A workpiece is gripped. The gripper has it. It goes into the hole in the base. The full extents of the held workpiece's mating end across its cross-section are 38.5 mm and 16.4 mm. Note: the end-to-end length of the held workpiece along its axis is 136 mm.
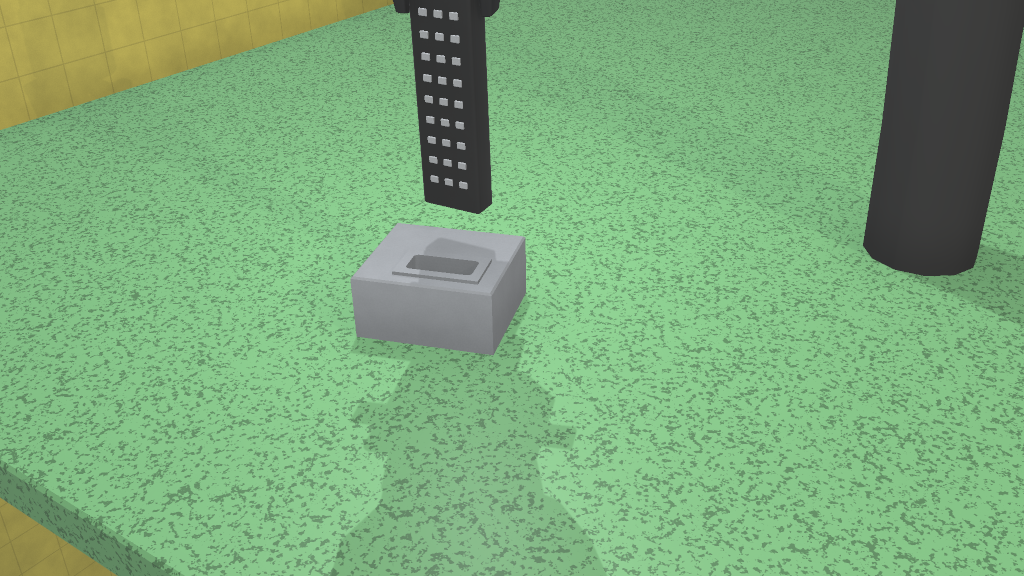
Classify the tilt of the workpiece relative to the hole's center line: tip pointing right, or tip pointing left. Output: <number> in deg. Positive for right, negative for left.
0.7
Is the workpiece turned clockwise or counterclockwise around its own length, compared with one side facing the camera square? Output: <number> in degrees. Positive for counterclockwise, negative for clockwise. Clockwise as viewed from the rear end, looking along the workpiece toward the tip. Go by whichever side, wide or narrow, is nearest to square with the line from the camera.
-33.2
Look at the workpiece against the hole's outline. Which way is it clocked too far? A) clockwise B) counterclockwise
A
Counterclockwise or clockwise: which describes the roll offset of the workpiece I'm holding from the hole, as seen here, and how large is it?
Clockwise, 13.9°.
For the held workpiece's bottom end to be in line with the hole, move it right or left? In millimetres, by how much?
Left, 11 mm
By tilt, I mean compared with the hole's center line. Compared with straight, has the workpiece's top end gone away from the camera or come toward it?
Toward
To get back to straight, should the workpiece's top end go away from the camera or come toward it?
Away
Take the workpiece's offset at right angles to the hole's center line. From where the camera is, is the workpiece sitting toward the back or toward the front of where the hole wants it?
back
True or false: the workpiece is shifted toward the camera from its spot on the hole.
False
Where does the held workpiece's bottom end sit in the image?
(458, 203)
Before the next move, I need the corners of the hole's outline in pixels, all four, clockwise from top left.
(415, 254), (480, 261), (471, 275), (404, 267)
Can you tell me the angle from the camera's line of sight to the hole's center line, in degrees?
62.0°
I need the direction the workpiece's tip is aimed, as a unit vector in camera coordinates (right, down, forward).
[0.03, 0.86, 0.52]
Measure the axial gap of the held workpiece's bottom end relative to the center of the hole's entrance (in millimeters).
23 mm
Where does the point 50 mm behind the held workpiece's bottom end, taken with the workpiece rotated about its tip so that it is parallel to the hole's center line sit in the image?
(454, 121)
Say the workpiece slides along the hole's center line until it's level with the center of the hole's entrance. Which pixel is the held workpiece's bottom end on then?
(460, 238)
